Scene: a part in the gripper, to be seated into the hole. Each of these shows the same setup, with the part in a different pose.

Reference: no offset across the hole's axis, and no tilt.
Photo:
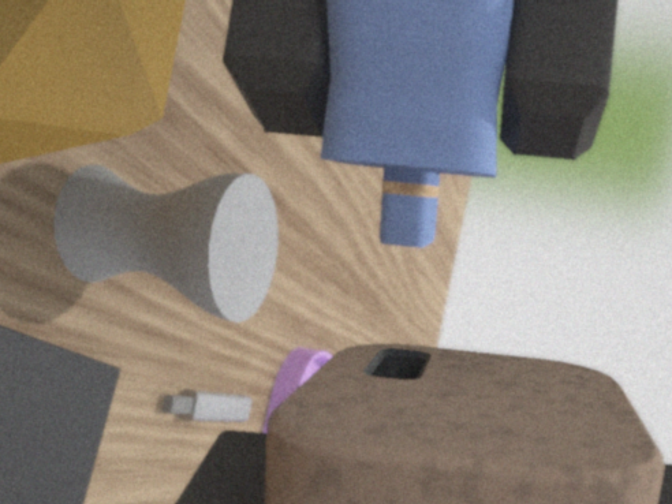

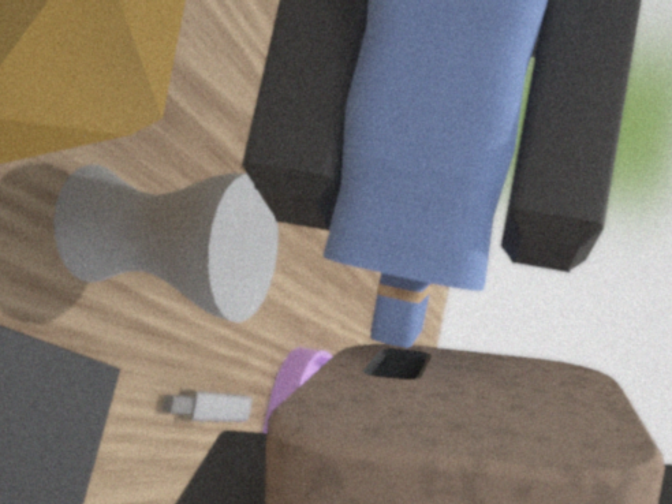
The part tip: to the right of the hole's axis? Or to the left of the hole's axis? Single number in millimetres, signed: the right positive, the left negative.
-0.4

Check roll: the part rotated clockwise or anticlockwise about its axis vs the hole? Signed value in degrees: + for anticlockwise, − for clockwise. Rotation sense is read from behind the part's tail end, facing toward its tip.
0

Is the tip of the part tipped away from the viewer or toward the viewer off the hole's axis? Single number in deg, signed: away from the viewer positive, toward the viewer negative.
-1

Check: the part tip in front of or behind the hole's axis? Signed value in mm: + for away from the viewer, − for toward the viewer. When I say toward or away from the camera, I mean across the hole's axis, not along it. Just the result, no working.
+1.6

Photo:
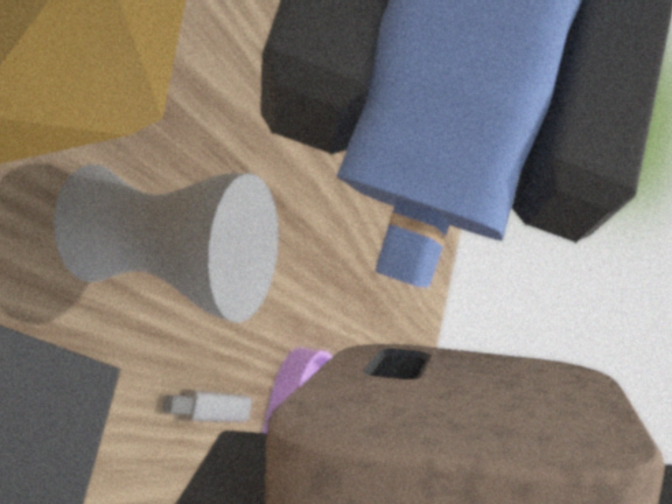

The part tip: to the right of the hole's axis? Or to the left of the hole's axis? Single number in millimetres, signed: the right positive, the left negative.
-0.2

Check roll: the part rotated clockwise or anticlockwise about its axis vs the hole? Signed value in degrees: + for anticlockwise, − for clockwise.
-2

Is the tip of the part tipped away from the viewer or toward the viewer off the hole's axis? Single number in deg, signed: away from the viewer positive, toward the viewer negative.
-5

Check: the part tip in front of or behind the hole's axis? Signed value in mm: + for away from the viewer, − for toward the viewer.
-1.5

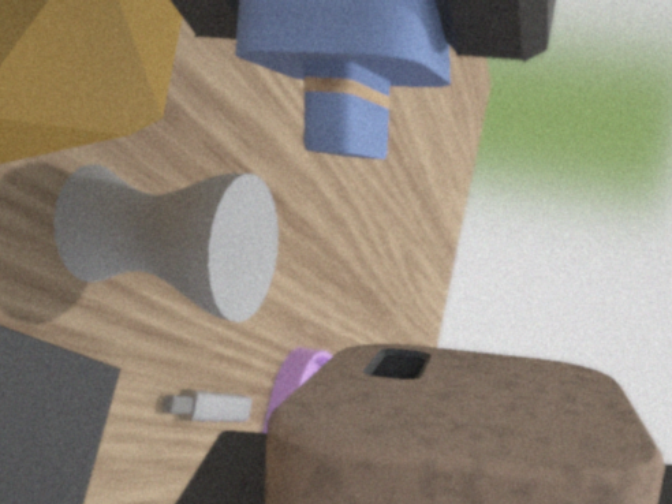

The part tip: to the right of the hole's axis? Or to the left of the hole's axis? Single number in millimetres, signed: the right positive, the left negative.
-6.0

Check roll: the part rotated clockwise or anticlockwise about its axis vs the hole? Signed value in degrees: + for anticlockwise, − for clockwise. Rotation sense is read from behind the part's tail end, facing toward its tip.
-8

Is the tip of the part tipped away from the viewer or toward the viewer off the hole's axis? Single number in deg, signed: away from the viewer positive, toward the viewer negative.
0

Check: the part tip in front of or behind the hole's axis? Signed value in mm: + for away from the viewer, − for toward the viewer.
-3.9

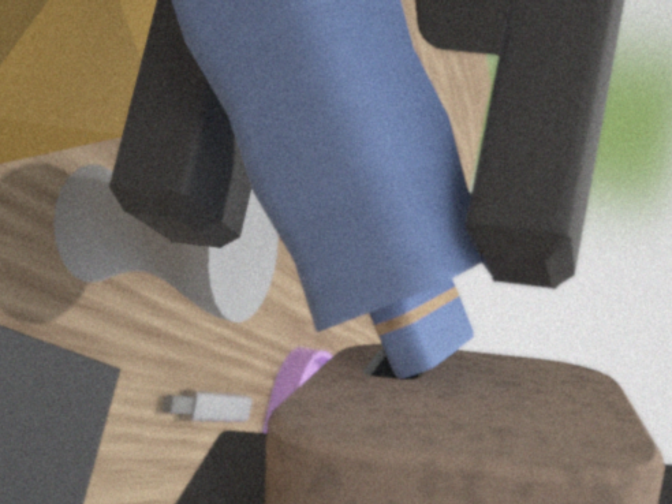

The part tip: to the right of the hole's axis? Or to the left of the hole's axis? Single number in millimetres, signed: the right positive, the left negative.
+3.8

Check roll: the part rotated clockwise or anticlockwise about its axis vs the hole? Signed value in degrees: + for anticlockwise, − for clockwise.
-21

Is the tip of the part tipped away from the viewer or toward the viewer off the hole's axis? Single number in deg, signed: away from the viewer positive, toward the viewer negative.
-5

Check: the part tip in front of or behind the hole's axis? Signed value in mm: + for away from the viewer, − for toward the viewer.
-3.2

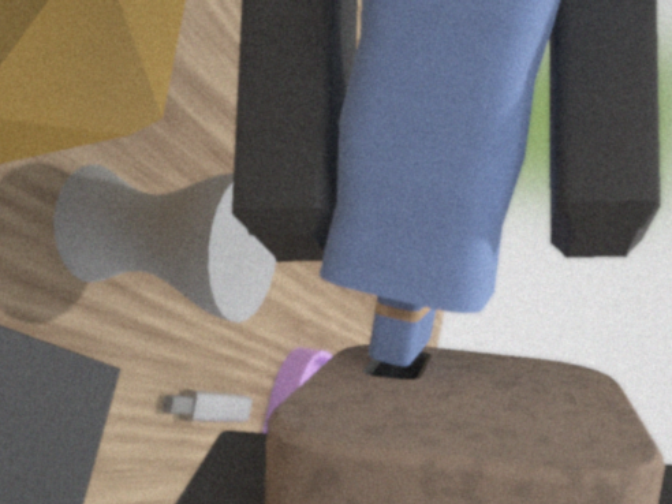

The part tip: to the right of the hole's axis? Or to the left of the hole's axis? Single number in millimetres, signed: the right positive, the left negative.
0.0

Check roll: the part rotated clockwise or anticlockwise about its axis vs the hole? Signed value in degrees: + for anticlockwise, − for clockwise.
-5

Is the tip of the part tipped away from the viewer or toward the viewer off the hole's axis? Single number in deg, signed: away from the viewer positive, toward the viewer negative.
+5

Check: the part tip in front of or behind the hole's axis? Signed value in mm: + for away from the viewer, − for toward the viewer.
+0.1

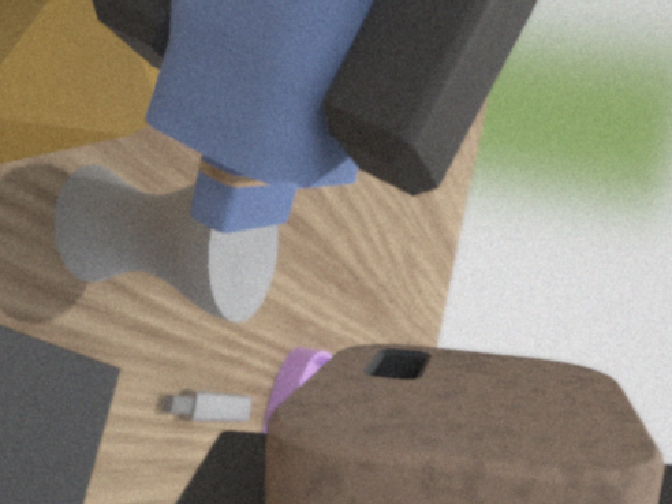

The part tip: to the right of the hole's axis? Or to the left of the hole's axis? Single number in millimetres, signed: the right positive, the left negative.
-15.9

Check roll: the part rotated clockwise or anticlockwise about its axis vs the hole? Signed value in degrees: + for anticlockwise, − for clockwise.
-15

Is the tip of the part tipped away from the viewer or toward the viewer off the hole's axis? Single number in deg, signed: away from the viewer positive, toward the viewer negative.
+14

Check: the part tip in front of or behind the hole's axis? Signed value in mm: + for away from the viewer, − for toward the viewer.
+3.1

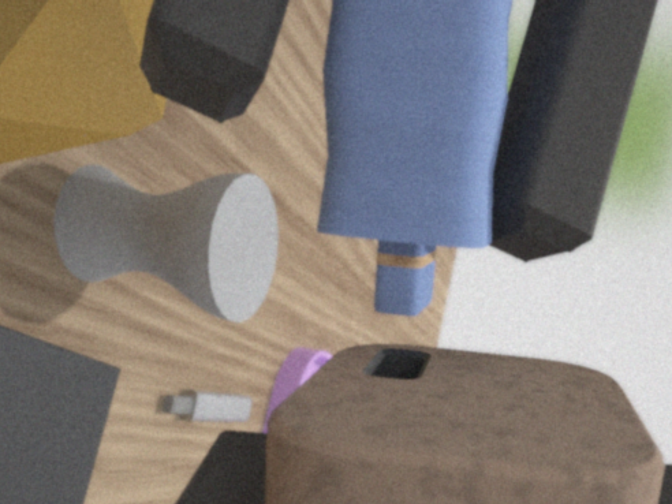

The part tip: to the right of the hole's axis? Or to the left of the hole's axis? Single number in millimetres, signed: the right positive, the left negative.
+0.1

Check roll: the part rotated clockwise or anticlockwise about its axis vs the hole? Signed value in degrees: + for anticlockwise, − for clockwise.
-2

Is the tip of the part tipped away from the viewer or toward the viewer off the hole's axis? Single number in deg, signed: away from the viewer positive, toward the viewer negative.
0

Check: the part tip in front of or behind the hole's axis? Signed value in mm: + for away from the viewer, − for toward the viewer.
+0.1
